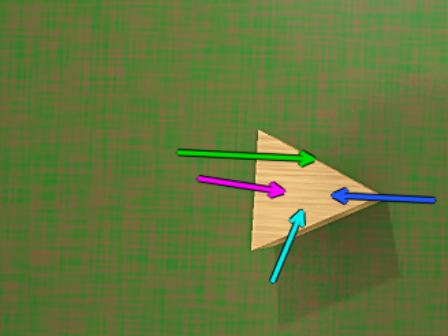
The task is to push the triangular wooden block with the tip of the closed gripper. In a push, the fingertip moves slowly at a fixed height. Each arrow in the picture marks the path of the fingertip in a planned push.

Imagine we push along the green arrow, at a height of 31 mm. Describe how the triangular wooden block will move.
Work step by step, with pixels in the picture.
The push goes from (179, 152) to (312, 159).
In the picture, it goes mostly right.
The center of mass is at (305, 193).
The push's line passes above the center of mass.
Pushing right, above the center of mass, turns it clockwise.
Answer: It slides, and turns clockwise by about 50° (seen from above).
